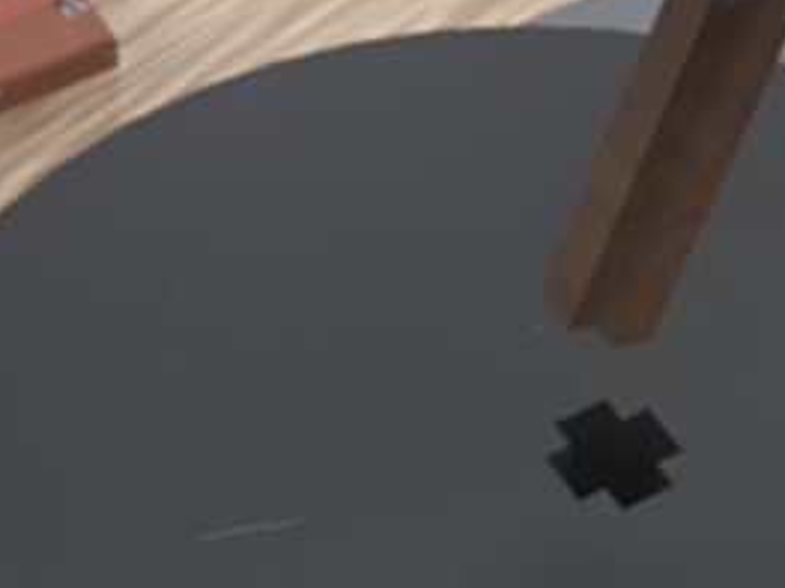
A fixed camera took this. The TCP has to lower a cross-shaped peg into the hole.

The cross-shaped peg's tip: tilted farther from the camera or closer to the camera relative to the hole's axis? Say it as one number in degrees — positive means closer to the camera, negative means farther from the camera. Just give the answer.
+14
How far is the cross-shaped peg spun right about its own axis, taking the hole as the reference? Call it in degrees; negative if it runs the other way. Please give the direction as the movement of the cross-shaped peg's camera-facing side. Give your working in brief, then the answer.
Across its tip, its midline runs from (566, 268) to (631, 345)
Matched to the hole, that would run from (566, 268) to (631, 345)
So it's rolled about 0°
Answer: 0
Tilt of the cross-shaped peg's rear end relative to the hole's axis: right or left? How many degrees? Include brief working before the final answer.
Tip at (598, 306)
20 mm back along its center line: (685, 108)
If it were straight, that would be at (612, 133)
The difference has a component of 71.3 px right
At about 13.3 px/mm, that's 71.3 / 13.3 = 5.4 mm
Its rear end leans asin(5.4 / 20) = 16° that way, so its tip points left
Answer: 16° right
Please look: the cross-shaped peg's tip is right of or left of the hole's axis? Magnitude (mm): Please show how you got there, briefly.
Tip at (598, 306), hole at (613, 454)
Gap along the axis ≈ 21.0 mm
Pushed straight in, it lands at (585, 469)
Its miss has a component of 27.1 px left
Scale that way ≈ 11.98 px/mm
Offset = 27.1 / 11.98 = 2.3 mm
Answer: 2.3 mm left
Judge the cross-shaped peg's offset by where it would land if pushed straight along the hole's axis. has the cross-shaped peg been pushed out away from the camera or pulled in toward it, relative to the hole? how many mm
pulled in toward the camera, 1.9 mm
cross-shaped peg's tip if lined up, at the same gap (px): (628, 290)
